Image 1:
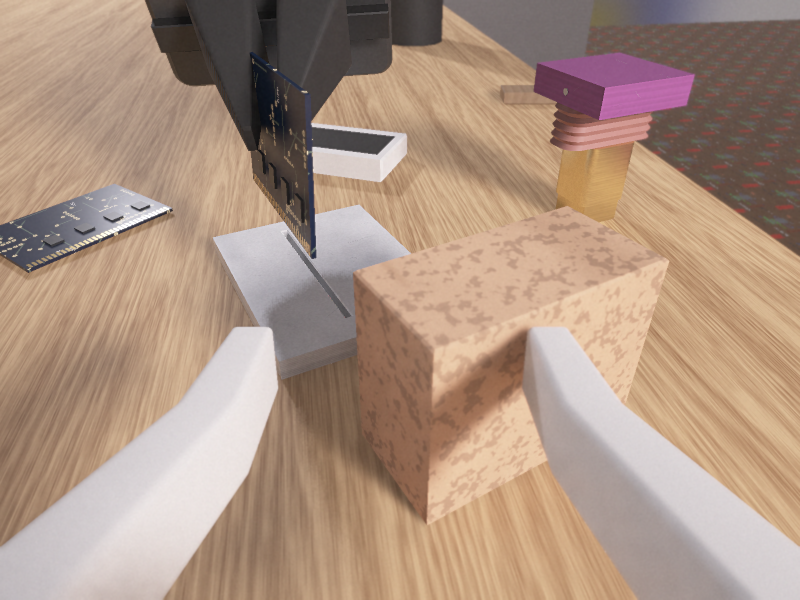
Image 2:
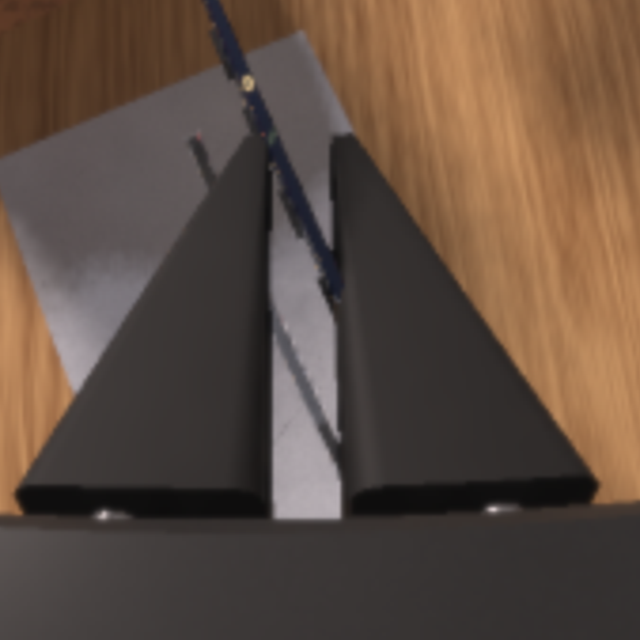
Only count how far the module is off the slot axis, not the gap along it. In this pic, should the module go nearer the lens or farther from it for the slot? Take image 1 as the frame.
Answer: Farther
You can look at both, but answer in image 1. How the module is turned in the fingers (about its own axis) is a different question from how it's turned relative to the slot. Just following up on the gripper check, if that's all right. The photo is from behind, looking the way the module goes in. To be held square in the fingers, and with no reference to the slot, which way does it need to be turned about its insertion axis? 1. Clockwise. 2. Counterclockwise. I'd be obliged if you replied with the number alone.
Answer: 1
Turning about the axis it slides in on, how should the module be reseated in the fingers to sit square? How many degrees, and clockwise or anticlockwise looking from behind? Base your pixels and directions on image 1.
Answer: 22 degrees clockwise
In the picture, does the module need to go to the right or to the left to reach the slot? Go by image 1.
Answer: It needs to go to the right.
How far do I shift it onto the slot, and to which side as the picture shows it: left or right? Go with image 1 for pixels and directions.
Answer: 9 mm to the right
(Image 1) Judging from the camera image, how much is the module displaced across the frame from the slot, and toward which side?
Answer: 9 mm toward the left
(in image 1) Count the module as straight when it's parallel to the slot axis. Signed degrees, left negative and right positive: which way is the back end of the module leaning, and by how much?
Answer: +3°
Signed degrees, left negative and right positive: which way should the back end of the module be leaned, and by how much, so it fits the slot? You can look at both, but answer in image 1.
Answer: -3°
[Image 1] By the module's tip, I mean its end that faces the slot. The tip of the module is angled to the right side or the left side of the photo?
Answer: It is angled to the left side.
